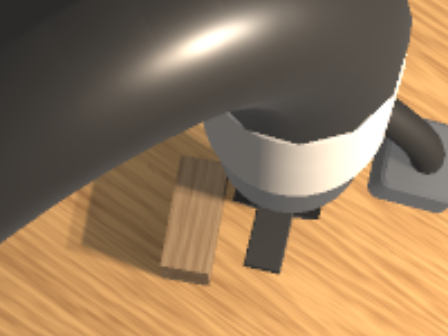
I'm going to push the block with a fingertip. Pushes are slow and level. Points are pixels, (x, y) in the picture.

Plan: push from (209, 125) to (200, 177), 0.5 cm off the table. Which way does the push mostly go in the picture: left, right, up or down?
down

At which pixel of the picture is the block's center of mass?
(195, 221)

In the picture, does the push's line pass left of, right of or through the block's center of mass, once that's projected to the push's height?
Through it

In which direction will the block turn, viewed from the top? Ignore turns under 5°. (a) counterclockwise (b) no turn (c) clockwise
b
